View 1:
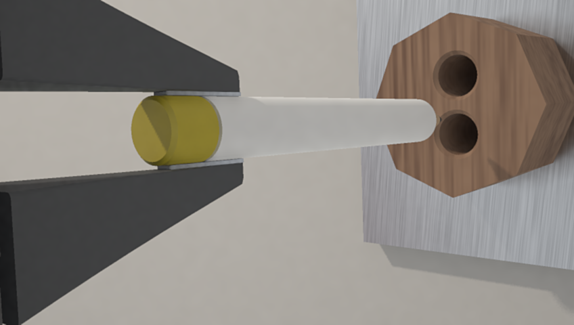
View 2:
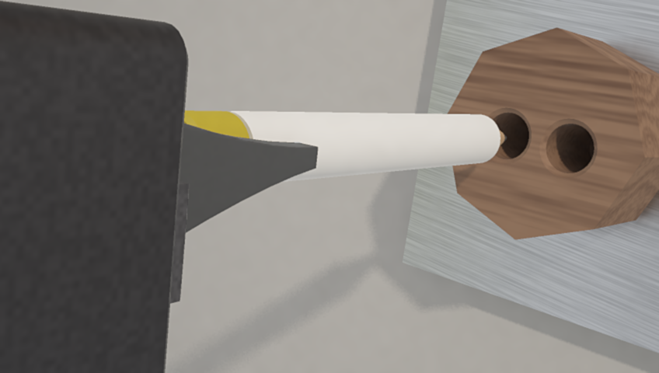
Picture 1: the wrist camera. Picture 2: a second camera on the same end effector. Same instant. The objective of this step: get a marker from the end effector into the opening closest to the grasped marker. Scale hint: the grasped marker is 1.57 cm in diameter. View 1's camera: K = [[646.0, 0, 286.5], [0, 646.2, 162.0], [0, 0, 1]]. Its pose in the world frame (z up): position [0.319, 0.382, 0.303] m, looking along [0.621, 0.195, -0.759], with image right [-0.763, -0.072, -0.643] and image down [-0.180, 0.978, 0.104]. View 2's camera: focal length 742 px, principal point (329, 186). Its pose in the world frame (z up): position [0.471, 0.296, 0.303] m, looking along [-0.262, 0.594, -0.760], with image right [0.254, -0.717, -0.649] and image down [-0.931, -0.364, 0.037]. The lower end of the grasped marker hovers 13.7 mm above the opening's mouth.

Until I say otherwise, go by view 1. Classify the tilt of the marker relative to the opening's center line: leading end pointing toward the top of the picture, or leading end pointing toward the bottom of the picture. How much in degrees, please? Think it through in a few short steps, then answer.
Leading end at (439, 119)
50 mm back along its center line: (374, 122)
If it were straight, that would be at (371, 127)
The difference has a component of 4.9 px toward the top of the picture
At about 2.98 px/mm, that's 4.9 / 2.98 = 1.6 mm
Its back end leans asin(1.6 / 50) = 2° that way, so its leading end points toward the bottom of the picture
Final answer: Down, 2°
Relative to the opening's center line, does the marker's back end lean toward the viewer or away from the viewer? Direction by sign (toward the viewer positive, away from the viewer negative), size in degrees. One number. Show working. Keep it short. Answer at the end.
Leading end at (439, 119)
50 mm back along its center line: (374, 122)
If it were straight, that would be at (371, 127)
The difference has a component of 3.7 px toward the viewer
At about 2.53 px/mm, that's 3.7 / 2.53 = 1.5 mm
Its back end leans asin(1.5 / 50) = 2° that way, so its leading end points away from the viewer
Final answer: 2
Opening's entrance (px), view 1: (456, 134)
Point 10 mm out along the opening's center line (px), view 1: (445, 136)
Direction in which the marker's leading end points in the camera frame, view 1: [0.62, -0.07, 0.78]
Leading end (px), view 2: (504, 137)
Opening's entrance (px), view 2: (505, 135)
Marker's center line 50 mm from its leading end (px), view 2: (428, 140)
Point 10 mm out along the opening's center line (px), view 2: (492, 135)
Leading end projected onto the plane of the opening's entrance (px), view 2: (522, 138)
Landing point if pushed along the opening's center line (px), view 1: (455, 117)
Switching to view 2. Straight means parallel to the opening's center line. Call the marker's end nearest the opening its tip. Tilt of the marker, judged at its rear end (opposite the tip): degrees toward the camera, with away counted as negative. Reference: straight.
2°
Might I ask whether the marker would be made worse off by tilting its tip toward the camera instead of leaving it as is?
No
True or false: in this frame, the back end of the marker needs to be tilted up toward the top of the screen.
True
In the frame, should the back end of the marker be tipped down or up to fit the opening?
up
